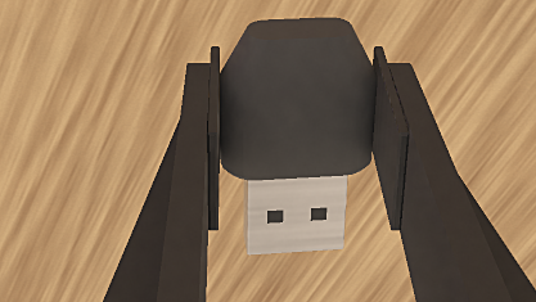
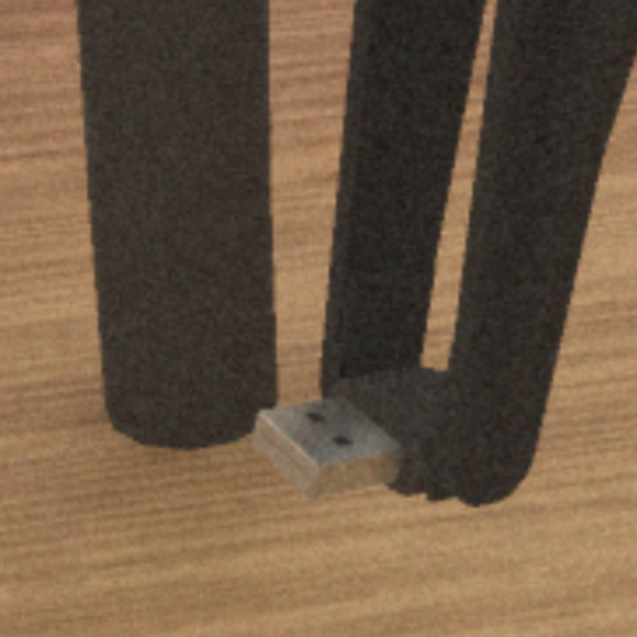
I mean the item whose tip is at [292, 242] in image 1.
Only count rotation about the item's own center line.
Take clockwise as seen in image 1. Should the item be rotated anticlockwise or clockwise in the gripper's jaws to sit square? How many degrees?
5.5° clockwise
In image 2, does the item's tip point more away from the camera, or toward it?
Toward
